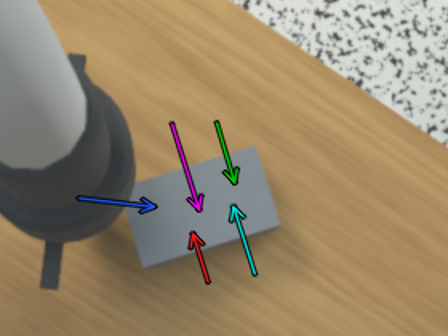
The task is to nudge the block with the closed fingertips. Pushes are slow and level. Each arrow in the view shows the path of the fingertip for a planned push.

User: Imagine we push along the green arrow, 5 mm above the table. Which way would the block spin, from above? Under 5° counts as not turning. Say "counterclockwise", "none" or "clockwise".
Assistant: clockwise
